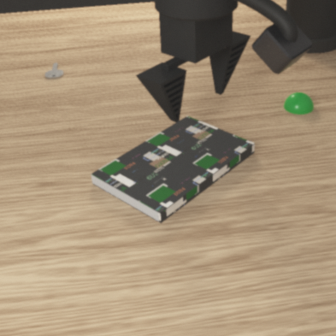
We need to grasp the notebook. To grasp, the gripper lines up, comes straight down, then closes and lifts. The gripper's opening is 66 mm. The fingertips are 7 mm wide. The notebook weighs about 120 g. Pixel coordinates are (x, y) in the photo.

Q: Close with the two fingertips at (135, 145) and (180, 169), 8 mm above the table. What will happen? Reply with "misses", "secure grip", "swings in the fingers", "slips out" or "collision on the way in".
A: collision on the way in
